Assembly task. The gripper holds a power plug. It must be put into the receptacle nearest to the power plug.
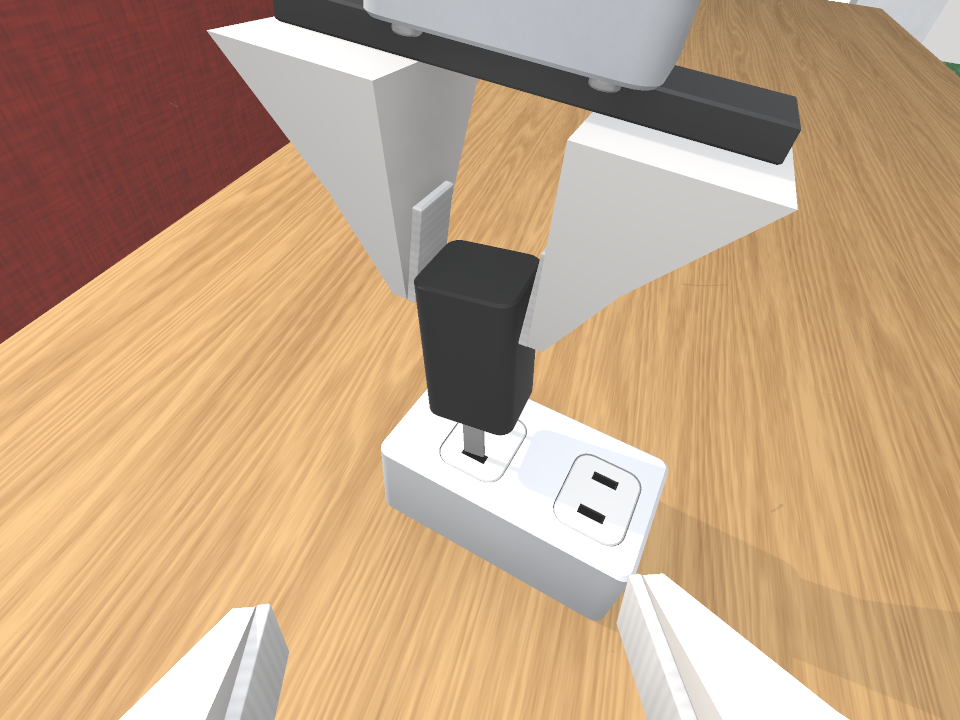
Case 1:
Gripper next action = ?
Tilt the power plug's top 6.1° right and 2.4° towards the camera, pivoting on its lower end. Turn it 4.6° clockwise, as seen from its top. Move the power plug 1 mm right. Then slide it straight in.
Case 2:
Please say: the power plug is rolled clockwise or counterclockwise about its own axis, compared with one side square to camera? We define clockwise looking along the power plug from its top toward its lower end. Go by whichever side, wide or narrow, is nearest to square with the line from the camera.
Clockwise
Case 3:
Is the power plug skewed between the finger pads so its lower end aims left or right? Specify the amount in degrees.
8.8° right
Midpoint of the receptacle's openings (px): (484, 440)
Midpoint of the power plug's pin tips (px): (482, 438)
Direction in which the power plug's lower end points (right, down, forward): [0.02, 0.73, 0.68]
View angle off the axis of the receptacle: 35.4°
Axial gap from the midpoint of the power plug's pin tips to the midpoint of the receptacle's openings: 1 mm
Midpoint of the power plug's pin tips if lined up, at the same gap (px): (484, 439)
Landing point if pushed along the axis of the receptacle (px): (482, 439)
